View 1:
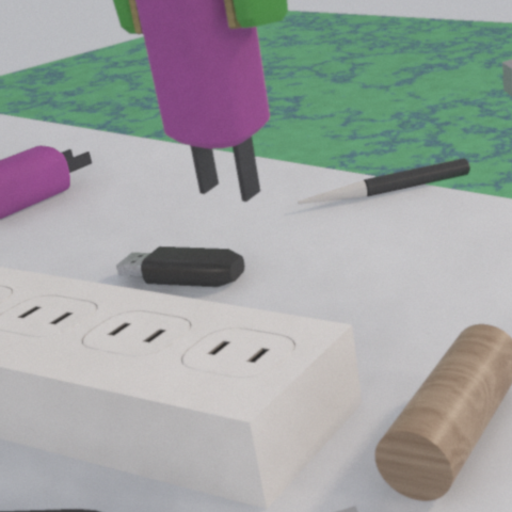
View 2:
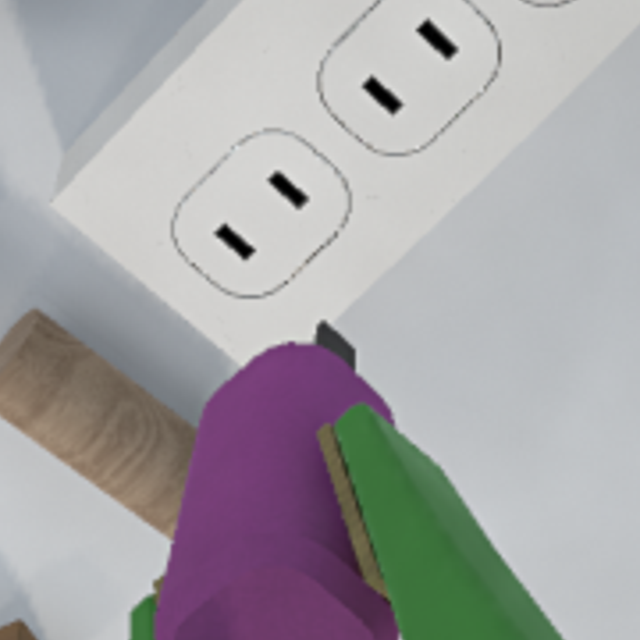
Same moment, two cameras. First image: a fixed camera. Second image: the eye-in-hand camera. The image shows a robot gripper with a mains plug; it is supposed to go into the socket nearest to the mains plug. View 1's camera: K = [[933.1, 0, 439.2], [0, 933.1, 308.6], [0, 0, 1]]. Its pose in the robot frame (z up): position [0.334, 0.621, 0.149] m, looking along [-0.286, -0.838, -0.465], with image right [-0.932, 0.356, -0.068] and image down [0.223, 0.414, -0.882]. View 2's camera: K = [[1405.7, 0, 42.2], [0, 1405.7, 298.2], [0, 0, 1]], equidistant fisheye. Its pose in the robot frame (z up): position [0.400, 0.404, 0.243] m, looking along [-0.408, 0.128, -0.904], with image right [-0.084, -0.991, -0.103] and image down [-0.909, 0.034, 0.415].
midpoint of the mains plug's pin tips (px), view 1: (230, 193)
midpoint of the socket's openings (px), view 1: (238, 351)
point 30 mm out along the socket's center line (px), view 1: (218, 249)
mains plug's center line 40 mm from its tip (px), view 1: (201, 35)
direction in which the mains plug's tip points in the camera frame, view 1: [0.04, 0.83, 0.55]
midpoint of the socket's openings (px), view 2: (261, 216)
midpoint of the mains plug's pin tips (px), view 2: (303, 364)
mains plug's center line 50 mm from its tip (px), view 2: (283, 571)
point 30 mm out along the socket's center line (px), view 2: (269, 290)
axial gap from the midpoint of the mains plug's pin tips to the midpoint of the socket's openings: 42.4 mm
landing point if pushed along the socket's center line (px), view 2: (286, 248)
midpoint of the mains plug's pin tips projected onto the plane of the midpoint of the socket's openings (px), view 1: (257, 339)
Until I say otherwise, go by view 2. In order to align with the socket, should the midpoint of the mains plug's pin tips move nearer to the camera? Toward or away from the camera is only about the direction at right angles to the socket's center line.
yes
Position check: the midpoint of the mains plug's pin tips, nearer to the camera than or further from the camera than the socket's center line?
further
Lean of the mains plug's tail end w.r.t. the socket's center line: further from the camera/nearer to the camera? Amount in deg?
nearer, 1.2 deg
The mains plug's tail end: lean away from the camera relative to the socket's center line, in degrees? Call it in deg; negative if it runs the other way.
-1.2
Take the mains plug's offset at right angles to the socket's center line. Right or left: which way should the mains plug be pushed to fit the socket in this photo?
It should be pushed to the left.
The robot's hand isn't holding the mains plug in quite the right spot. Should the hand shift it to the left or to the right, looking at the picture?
It should shift it to the left.
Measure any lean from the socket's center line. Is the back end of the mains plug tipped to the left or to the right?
left
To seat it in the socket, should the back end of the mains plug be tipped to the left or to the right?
right
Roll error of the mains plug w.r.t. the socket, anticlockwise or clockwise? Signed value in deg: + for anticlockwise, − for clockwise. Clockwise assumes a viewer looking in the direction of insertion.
-0.3
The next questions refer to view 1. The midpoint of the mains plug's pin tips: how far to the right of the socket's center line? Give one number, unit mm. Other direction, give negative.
5.5
